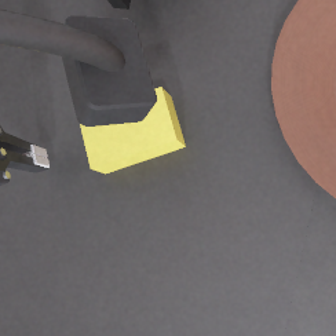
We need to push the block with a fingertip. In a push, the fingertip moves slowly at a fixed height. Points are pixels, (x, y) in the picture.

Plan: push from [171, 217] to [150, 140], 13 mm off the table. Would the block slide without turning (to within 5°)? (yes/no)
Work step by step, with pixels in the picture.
In the picture, it goes mostly up.
The center of mass is at [133, 130].
The push's line passes right of the center of mass.
Pushing up, right of the center of mass, turns it counterclockwise.
Answer: no
